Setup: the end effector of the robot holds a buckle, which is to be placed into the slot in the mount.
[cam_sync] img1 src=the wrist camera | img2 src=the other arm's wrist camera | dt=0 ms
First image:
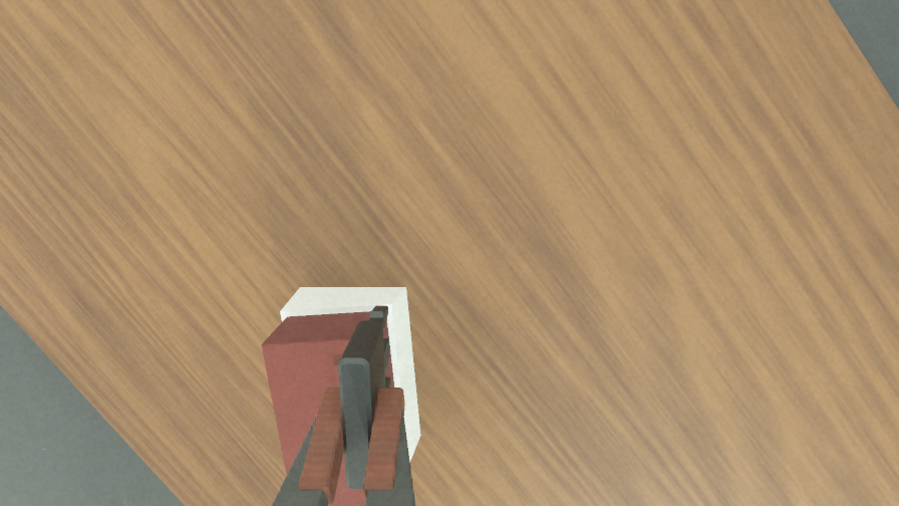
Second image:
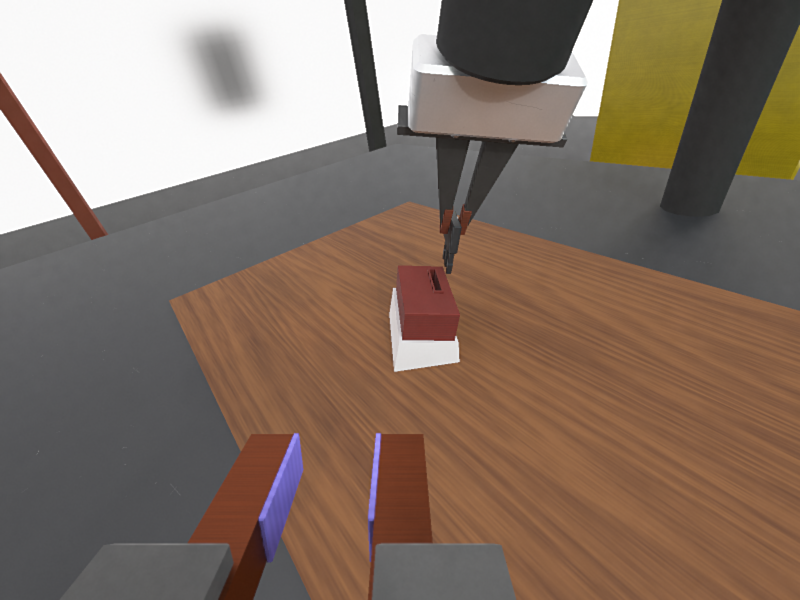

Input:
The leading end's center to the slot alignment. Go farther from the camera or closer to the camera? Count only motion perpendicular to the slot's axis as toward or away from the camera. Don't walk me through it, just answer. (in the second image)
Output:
Closer
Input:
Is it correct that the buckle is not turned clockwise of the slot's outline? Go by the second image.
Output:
No
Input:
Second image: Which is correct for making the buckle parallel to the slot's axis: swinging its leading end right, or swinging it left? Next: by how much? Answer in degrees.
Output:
0.0°
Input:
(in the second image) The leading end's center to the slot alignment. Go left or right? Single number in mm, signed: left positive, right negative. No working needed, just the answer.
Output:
+8
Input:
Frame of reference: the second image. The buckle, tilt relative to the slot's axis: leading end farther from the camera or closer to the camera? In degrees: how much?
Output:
0.0°
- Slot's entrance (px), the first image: [351, 410]
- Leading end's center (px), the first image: [383, 346]
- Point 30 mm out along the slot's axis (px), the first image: [328, 473]
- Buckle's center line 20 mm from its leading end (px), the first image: [373, 377]
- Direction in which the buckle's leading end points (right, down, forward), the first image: [0.00, -0.25, 0.97]
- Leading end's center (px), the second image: [446, 265]
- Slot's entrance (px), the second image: [435, 279]
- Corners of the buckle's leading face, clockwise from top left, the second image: [442, 257], [447, 257], [451, 274], [446, 273]
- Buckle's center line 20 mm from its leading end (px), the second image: [449, 244]
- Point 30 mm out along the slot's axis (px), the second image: [440, 246]
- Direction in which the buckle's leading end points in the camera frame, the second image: [-0.07, 0.82, 0.57]
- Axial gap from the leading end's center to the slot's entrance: 0 mm
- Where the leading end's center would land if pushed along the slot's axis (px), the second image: [446, 265]
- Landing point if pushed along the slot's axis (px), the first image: [383, 346]
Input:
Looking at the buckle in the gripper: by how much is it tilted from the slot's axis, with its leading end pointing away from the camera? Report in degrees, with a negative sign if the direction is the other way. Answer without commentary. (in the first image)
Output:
0.0
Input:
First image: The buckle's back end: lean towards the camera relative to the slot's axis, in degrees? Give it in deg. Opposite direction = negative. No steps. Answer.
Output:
0.0
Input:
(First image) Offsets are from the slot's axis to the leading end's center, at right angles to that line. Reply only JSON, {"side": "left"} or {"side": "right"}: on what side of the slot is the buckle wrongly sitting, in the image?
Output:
{"side": "right"}
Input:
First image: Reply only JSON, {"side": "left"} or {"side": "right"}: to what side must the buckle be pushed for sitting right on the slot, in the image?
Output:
{"side": "left"}
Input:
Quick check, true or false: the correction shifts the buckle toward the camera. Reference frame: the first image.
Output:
False
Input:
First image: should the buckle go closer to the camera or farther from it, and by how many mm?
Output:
farther from the camera, 28 mm
